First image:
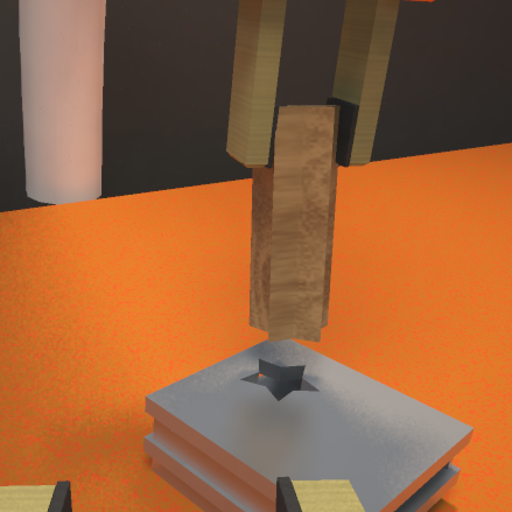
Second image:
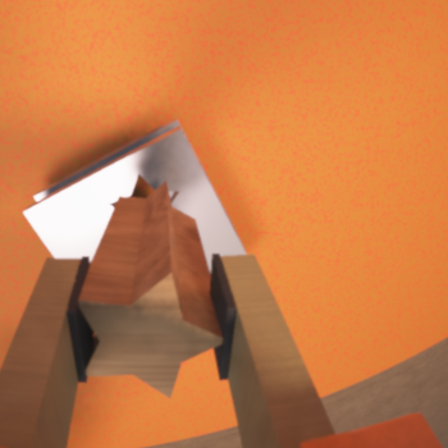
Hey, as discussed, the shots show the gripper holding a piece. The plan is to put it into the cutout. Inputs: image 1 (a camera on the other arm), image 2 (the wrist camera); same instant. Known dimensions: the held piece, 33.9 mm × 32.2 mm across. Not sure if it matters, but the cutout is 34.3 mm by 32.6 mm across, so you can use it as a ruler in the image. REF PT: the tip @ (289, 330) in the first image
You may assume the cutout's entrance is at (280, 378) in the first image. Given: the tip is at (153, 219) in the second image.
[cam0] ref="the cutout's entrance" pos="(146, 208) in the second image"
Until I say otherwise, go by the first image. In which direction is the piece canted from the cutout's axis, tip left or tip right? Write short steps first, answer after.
Tip at (289, 330)
50 mm back along its center line: (295, 213)
If it were straight, that would be at (306, 217)
The difference has a component of 12.1 px left
At about 2.56 px/mm, that's 12.1 / 2.56 = 4.7 mm
Its rear end leans asin(4.7 / 50) = 5° that way, so its tip points right
Final answer: right
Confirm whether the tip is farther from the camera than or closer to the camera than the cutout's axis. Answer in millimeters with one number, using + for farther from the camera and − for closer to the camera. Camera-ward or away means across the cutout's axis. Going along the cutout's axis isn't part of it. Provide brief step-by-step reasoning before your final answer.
The first image: tip at (289, 330), cutout at (280, 378)
The second image: tip at (153, 219), cutout at (146, 208)
Let g be the gap along the axis, d the offset away from the first image's camera, and s the offset to the right in the first image
s ≈ 0.9 mm
In the first image it looks 21.0 mm out along the axis: 0.85 g + 0.52 d = 21.0
In the second image it looks 4.6 mm out along the axis: 0.4 g - 0.82 d + 0.41 s = 4.6
Solving: g = 21.5 mm, d = 5.3 mm
Final answer: 5.3
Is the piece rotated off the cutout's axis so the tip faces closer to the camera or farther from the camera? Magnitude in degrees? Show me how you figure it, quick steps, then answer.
If it were straight, the piece would be seen about 63° from end-on
It's seen about 69° from end-on
Its rear end leans 69 - 63 = 6° farther from the camera, so its tip points closer to the camera
Final answer: 6° closer
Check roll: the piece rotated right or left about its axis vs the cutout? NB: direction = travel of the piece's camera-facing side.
left
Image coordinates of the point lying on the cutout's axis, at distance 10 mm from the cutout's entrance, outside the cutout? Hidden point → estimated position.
(283, 358)
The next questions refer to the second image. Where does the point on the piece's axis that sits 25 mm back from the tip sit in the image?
(152, 239)
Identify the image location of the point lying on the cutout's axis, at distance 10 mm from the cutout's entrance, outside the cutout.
(145, 217)
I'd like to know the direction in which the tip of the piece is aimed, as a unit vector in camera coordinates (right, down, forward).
[0.02, -0.14, 0.99]
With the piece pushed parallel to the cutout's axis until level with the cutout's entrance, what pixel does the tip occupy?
(152, 200)
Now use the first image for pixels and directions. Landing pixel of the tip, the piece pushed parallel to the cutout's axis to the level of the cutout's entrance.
(283, 372)
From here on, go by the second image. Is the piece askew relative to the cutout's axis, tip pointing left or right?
right
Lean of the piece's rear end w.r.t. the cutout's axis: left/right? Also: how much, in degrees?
2° left
